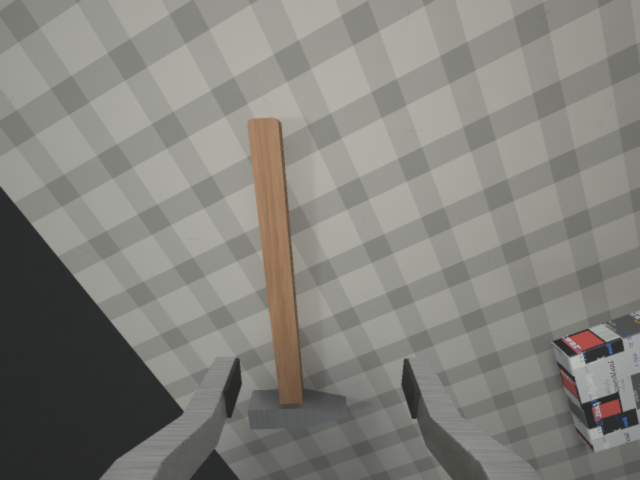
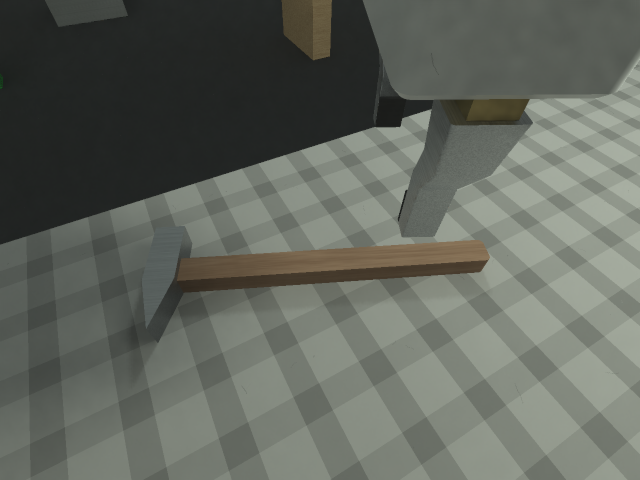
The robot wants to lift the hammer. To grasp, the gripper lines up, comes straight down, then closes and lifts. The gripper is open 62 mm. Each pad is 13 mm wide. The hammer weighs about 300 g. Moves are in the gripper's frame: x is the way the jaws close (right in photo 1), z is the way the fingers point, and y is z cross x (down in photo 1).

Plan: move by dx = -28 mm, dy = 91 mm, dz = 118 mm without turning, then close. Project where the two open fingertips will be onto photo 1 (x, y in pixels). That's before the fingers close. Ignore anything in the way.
(251, 356) and (324, 357)

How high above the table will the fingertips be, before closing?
11 mm

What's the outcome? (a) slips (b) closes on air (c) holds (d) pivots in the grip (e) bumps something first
c
